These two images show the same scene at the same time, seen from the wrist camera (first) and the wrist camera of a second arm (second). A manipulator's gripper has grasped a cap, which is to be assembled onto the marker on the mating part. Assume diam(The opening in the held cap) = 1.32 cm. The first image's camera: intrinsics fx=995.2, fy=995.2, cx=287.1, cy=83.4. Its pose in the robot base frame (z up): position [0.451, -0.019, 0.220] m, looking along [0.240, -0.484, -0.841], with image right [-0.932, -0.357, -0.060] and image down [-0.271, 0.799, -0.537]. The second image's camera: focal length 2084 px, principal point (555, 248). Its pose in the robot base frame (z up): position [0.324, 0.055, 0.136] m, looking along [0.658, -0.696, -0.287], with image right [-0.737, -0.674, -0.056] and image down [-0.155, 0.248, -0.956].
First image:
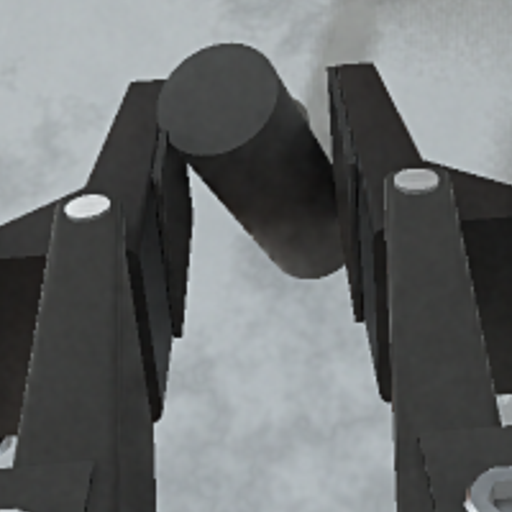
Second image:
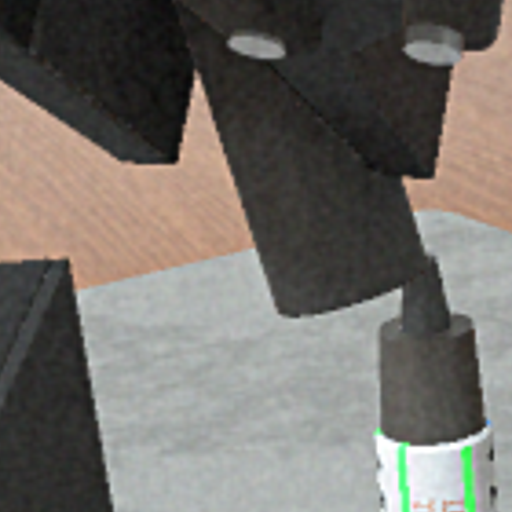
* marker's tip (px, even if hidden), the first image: (275, 97)
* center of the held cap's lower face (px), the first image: (314, 232)
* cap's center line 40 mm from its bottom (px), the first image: (227, 112)
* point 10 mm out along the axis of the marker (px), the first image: (271, 67)
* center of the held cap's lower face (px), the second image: (353, 289)
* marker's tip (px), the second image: (420, 258)
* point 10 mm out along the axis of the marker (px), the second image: (414, 175)
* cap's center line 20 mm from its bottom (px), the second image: (293, 103)
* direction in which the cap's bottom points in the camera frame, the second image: [0.28, 0.94, 0.20]
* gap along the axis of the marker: 6.1 mm
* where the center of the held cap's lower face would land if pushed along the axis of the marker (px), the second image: (358, 346)
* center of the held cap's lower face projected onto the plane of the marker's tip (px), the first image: (315, 247)
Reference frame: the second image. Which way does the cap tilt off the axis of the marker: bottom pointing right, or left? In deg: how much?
right, 13°
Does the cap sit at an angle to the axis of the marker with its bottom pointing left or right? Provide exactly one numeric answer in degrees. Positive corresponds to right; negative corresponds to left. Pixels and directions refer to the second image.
13
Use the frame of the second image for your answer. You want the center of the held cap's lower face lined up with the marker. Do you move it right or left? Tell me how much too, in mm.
right, 7.5 mm
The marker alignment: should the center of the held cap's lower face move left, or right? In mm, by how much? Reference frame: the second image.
right, 7.5 mm
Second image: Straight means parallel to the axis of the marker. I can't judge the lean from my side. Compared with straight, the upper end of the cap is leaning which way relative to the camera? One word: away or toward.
away
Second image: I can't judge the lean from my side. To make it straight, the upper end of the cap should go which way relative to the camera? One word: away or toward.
toward
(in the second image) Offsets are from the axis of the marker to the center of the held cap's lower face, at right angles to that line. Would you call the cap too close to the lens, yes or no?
Yes
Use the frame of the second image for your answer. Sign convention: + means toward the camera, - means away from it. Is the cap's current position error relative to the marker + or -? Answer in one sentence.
The error is +.
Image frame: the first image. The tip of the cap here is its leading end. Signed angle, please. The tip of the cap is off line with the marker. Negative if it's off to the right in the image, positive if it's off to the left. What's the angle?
-14°
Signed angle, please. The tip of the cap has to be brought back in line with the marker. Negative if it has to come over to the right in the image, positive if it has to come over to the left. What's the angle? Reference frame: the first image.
14°
